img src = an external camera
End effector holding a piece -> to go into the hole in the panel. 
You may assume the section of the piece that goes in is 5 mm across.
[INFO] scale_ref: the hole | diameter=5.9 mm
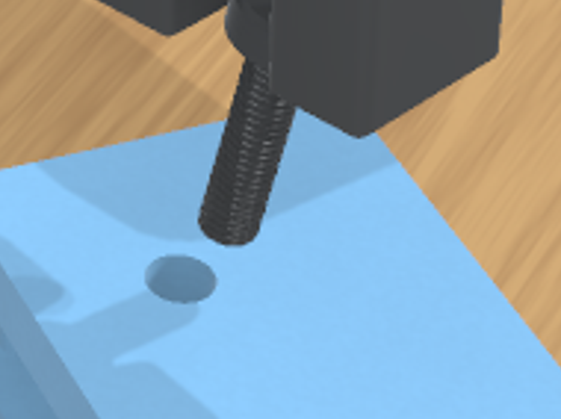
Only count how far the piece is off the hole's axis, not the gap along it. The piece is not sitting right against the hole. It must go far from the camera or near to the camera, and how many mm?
Far from the camera, by 1.1 mm.
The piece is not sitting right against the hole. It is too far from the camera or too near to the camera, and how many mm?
Too near to the camera, by 1.1 mm.
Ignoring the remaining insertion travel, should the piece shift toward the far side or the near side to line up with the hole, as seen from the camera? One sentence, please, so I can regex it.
It should shift toward the far side.
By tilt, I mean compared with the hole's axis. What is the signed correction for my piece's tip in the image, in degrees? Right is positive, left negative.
6°
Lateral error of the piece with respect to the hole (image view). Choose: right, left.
Right
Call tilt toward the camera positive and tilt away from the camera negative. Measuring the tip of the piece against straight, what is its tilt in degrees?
-4°
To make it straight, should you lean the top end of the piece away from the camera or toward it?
away
